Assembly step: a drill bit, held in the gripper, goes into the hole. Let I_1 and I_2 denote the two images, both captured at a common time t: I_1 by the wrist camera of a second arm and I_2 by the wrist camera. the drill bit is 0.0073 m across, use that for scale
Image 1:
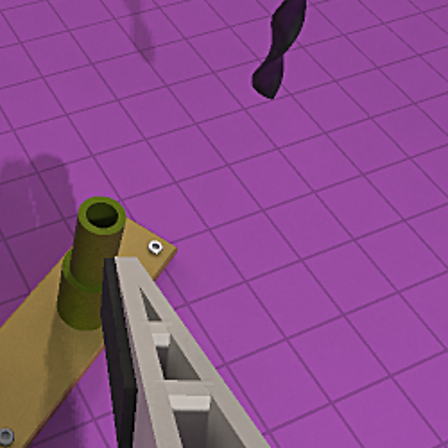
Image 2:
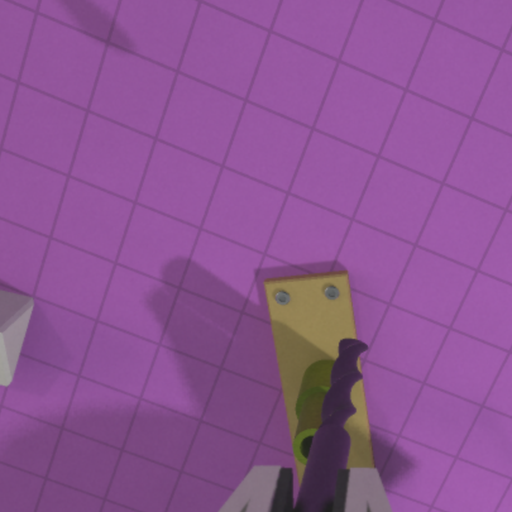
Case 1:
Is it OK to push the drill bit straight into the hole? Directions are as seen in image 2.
Not yet. Move the drill bit 5 mm left and 44 mm away from the camera. Then push it straight in.
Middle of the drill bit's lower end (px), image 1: [262, 90]
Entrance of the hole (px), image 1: [102, 215]
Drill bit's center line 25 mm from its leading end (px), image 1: [291, 10]
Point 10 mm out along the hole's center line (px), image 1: [106, 190]
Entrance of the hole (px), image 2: [314, 448]
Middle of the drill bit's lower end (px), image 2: [353, 345]
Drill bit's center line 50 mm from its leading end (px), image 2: [333, 436]
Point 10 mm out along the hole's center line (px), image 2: [310, 465]
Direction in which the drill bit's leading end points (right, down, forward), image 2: [0.04, -0.34, 0.94]
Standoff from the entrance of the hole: 25 mm
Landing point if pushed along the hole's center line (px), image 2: [359, 309]
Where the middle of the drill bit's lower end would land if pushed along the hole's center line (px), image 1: [238, 156]
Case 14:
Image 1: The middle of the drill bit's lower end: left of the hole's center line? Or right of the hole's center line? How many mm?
Right, 30 mm
